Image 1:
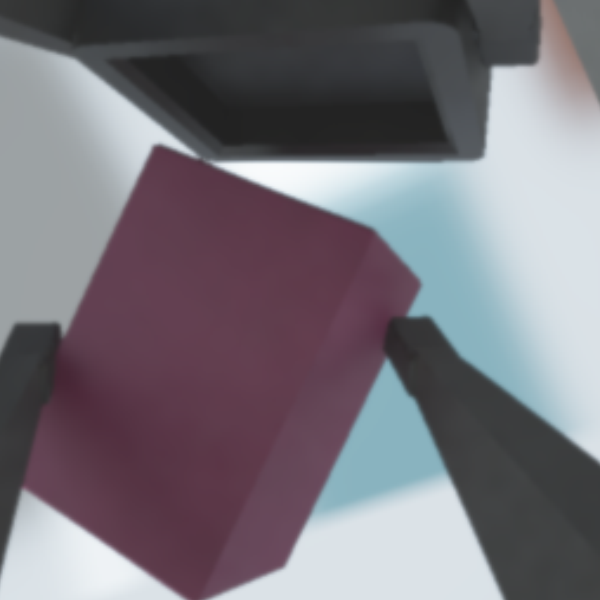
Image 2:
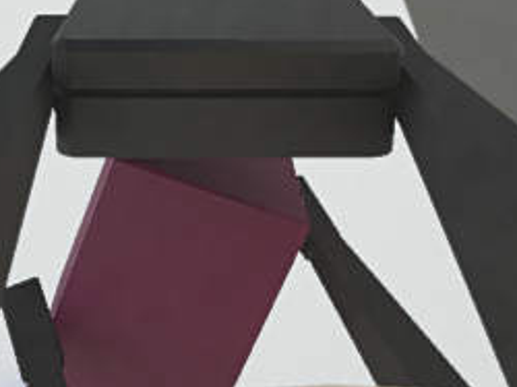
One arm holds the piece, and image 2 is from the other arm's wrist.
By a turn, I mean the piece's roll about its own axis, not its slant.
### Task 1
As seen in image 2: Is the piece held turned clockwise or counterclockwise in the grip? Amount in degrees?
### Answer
Clockwise, 29°
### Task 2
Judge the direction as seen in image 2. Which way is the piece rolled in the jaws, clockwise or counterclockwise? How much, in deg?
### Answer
Clockwise, 29°
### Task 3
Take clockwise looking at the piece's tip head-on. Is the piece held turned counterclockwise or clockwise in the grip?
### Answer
Clockwise
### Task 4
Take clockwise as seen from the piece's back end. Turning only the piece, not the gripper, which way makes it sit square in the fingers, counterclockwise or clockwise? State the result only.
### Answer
Clockwise
